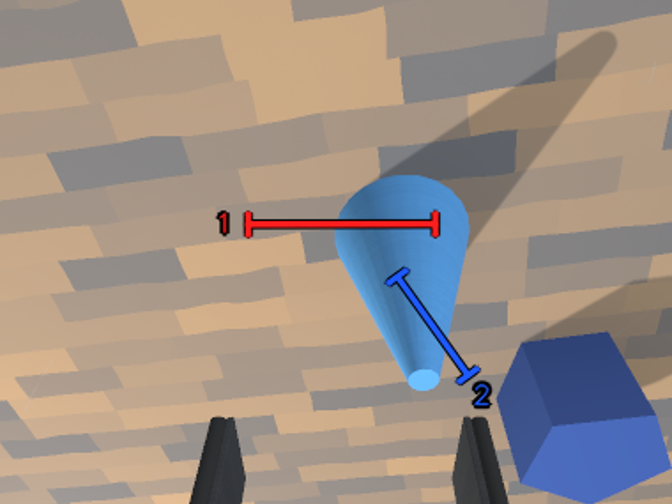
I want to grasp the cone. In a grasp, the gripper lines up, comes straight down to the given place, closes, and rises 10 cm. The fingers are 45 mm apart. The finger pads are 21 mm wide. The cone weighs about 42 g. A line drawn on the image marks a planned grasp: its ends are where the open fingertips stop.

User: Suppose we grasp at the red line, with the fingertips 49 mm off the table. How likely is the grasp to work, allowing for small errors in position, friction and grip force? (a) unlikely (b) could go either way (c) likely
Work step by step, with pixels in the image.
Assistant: Open fingertips: (248, 224) and (435, 224)
Way in: clear.
Between the pads: nothing. They close 14 mm to the side of it.
Answer: a
